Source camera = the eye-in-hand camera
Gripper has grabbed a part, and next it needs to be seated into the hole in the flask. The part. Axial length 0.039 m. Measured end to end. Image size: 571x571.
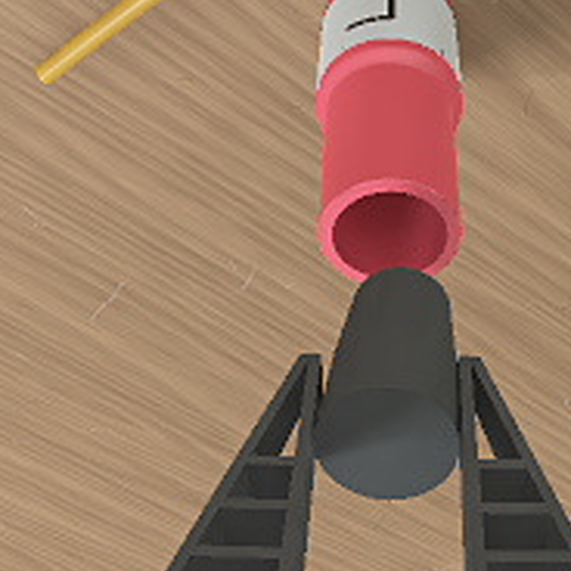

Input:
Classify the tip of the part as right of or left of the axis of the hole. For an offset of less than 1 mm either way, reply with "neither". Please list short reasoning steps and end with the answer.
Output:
Leading end at (401, 309), hole at (389, 236)
Gap along the axis ≈ 16.7 mm
Pushed straight in, it lands at (400, 247)
Its miss has a component of 10.5 px right
Scale that way ≈ 5.23 px/mm
Offset = 10.5 / 5.23 = 2.0 mm
Answer: Right
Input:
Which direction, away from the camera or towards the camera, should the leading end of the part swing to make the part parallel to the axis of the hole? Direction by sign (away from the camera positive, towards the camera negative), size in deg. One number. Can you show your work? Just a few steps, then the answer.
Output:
If it were straight, the part would be seen about 45° from end-on
It's seen about 33° from end-on
Its rear end leans 45 - 33 = 12° towards the camera, so its leading end points away from the camera
Answer: -12
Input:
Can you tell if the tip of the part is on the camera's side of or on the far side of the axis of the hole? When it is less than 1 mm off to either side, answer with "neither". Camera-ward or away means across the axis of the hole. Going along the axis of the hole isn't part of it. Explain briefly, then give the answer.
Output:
Leading end at (401, 309), hole at (389, 236)
Gap along the axis ≈ 16.7 mm
Pushed straight in, it lands at (400, 247)
Its miss has a component of 11.5 px away from the camera
Scale that way ≈ 3.89 px/mm
Offset = 11.5 / 3.89 = 3.0 mm
Answer: Far side
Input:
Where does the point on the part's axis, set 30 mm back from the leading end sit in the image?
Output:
(389, 411)
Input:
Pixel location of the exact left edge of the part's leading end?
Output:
(352, 308)
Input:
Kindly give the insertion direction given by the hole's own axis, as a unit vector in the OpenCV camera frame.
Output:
[-0.02, -0.75, 0.66]
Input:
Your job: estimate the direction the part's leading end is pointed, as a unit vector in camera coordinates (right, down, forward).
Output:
[0.05, -0.59, 0.81]
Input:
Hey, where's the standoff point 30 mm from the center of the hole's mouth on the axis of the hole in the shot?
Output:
(390, 352)
